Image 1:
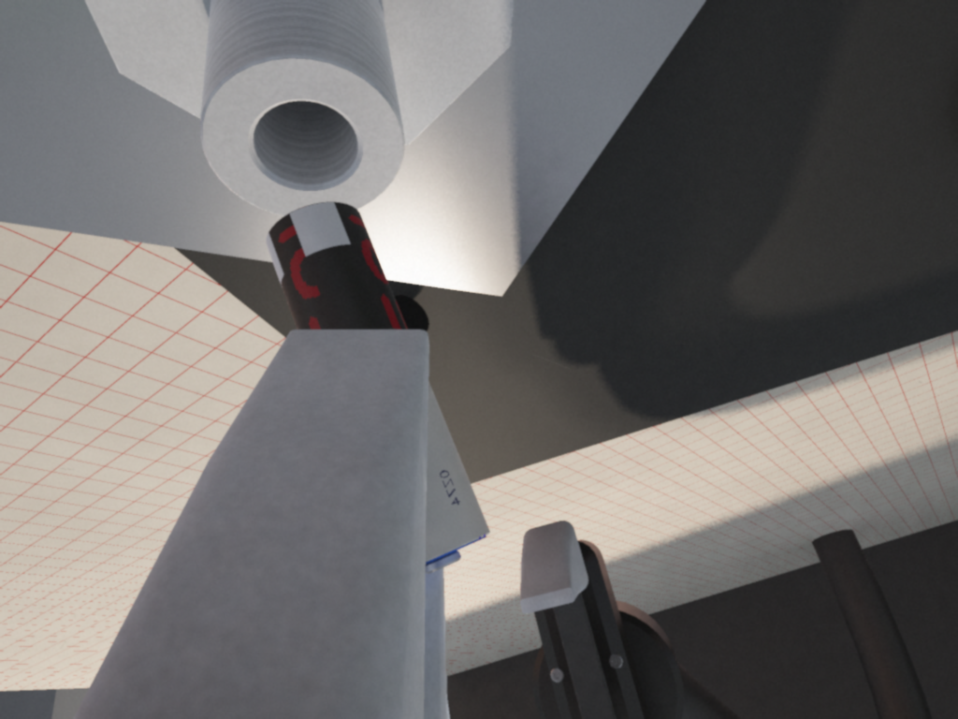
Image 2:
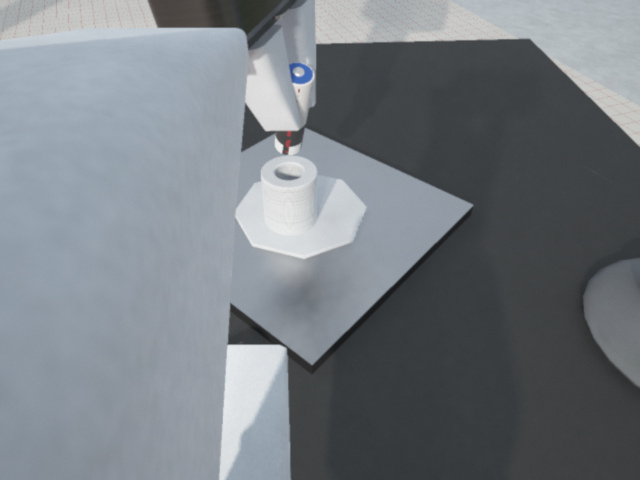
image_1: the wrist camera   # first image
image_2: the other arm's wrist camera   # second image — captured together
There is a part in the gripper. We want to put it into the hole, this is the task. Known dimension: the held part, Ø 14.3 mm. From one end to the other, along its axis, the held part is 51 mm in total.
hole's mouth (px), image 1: (306, 148)
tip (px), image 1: (314, 229)
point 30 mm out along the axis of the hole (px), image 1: (314, 293)
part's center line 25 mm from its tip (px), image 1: (372, 382)
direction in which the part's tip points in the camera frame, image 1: [-0.39, -0.89, 0.24]
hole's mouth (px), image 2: (289, 170)
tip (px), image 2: (288, 144)
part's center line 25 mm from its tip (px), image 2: (292, 112)
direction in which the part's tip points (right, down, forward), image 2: [-0.14, 0.45, 0.88]
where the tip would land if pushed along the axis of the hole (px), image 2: (289, 171)
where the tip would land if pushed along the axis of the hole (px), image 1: (310, 151)
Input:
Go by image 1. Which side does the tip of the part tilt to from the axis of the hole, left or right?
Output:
left
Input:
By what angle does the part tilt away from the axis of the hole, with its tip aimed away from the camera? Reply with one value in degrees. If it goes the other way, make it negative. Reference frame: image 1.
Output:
-13.8
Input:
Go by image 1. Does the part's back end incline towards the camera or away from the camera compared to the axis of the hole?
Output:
away
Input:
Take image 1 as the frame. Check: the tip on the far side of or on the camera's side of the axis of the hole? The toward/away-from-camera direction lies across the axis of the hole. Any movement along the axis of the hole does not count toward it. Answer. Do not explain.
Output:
far side
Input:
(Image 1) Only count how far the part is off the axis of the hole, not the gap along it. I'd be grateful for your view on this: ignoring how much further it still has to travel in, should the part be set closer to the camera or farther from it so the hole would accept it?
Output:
closer
